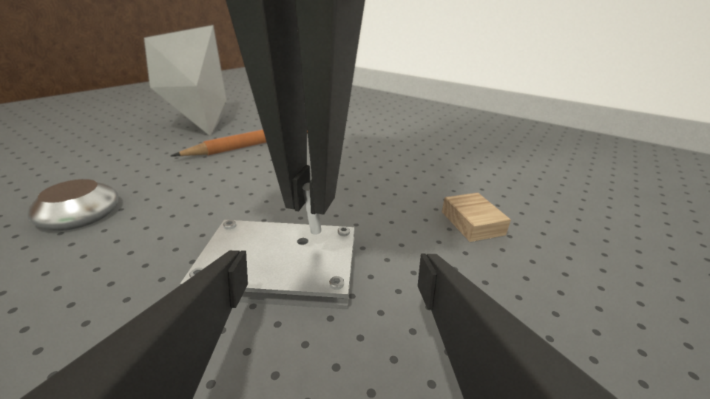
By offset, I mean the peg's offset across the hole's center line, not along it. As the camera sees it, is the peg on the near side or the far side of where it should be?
the near side
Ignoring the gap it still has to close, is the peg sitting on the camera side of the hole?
Yes
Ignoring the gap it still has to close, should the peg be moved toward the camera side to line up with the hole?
No
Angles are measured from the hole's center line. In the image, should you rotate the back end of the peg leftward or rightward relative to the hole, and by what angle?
Rightward, 5°
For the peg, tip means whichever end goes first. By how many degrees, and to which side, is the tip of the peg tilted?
5° to the right
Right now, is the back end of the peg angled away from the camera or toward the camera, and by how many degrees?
Toward the camera, 10 degrees
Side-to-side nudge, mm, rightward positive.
-7.1 mm
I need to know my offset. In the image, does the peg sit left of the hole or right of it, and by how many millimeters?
Right of it, 7.1 mm
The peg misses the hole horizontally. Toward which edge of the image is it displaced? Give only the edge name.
right
